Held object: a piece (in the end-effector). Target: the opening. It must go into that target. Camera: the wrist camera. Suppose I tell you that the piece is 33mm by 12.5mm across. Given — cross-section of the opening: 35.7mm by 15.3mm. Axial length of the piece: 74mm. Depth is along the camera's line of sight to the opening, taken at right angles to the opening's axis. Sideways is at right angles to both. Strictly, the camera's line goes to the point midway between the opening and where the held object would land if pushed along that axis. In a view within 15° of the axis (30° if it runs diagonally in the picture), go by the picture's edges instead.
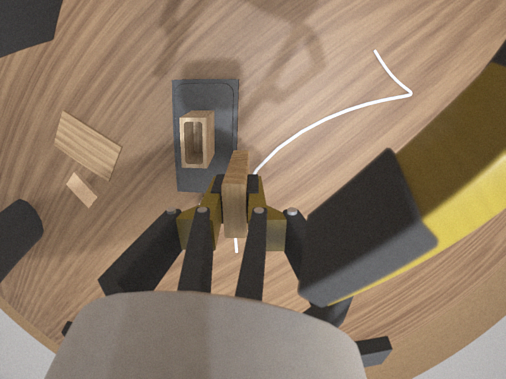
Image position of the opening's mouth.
(193, 143)
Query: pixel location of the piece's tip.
(241, 170)
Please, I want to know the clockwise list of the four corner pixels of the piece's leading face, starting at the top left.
(233, 150), (249, 150), (249, 189), (234, 189)
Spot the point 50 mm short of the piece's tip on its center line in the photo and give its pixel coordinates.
(237, 195)
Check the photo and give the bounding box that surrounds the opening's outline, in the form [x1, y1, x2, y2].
[183, 121, 203, 164]
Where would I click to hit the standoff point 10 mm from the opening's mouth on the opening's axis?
(190, 146)
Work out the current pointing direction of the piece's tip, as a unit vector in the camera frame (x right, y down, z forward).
[0.01, -0.38, 0.93]
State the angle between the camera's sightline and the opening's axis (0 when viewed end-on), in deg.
20.1°
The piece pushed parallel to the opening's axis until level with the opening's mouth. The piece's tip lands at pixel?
(241, 168)
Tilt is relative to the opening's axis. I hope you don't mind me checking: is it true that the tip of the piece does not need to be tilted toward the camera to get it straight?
No
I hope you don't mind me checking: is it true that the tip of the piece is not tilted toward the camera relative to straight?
Yes
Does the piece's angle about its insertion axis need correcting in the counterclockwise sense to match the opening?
No.
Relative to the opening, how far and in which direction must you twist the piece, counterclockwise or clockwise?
Twist it 2.8° clockwise.
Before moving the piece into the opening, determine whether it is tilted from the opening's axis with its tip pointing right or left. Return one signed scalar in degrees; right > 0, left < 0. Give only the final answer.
1.3
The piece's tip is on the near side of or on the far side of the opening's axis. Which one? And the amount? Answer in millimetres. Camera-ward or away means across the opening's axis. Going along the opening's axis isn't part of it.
Far side, 2 mm
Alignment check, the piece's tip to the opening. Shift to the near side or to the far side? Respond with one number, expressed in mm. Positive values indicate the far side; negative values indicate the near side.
-2
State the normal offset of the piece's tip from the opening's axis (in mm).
44 mm
